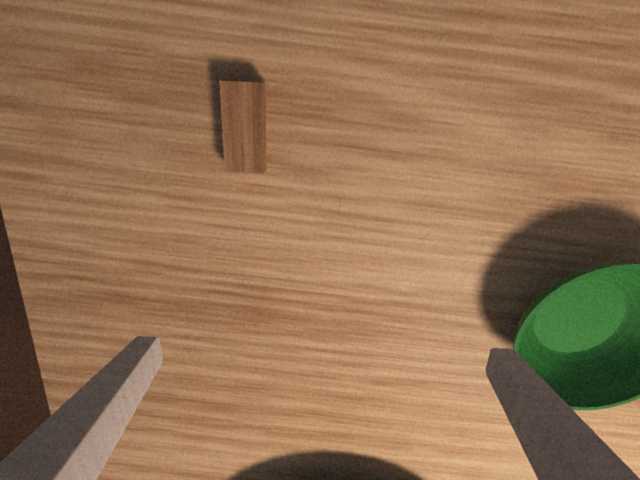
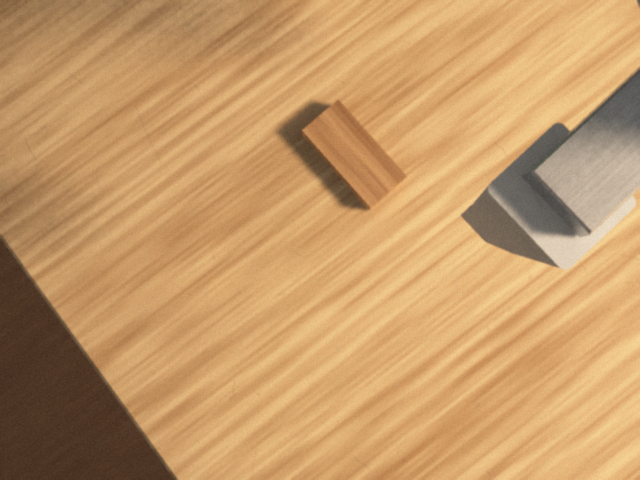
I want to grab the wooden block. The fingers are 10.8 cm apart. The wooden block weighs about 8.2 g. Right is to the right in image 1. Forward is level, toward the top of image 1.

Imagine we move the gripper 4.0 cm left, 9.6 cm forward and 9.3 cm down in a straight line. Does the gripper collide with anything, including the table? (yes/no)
no
